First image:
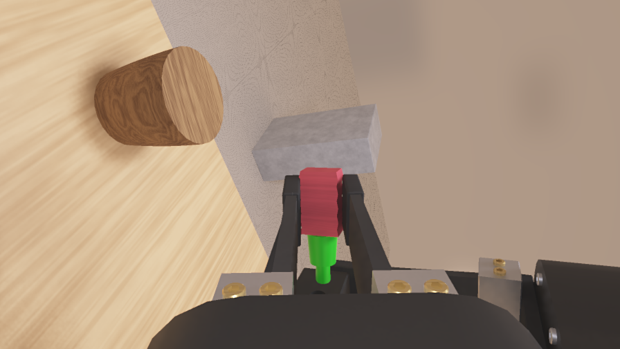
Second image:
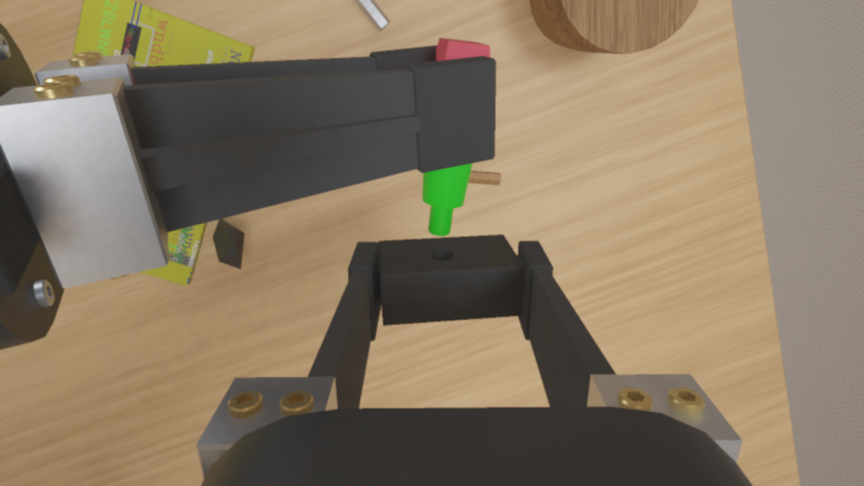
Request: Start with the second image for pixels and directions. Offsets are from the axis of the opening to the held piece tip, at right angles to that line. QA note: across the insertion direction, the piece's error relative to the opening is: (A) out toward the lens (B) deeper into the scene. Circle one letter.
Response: A

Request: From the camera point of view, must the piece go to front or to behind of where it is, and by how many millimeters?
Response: To behind, 3.5 mm

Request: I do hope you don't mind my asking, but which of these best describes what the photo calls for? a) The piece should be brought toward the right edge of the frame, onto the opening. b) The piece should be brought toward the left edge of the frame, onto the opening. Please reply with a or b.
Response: a

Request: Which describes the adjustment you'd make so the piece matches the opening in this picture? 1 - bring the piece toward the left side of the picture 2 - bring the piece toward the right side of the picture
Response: 2

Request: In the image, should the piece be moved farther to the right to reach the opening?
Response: Yes

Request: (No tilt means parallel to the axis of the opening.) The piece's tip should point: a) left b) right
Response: b
